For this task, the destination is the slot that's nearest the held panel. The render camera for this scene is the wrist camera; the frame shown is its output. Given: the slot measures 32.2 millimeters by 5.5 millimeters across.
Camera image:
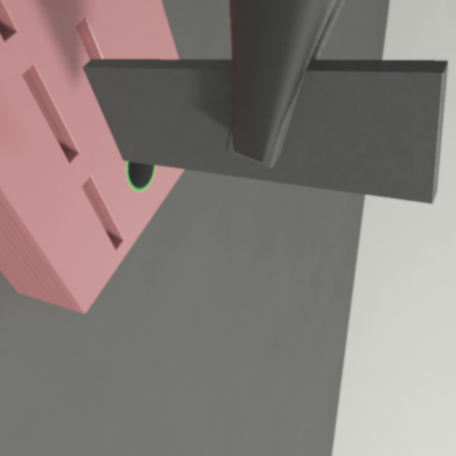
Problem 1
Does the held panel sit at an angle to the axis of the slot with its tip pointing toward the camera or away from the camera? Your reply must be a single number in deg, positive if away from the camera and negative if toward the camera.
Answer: 1

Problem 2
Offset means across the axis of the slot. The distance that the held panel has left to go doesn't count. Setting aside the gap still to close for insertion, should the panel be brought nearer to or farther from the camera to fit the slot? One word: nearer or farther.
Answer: farther

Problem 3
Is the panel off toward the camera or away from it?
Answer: toward

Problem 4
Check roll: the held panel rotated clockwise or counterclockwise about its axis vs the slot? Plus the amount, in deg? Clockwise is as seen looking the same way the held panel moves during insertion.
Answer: 0°

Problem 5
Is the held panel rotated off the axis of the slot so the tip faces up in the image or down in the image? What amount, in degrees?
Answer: up, 1°

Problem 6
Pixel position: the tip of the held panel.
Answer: [107, 112]

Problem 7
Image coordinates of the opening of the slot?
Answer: [53, 116]

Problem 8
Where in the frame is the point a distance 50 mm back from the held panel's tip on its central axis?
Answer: [277, 126]

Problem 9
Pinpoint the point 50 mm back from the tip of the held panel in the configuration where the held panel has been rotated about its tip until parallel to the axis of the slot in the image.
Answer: [279, 120]

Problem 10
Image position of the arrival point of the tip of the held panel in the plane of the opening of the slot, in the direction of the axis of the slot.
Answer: [50, 110]
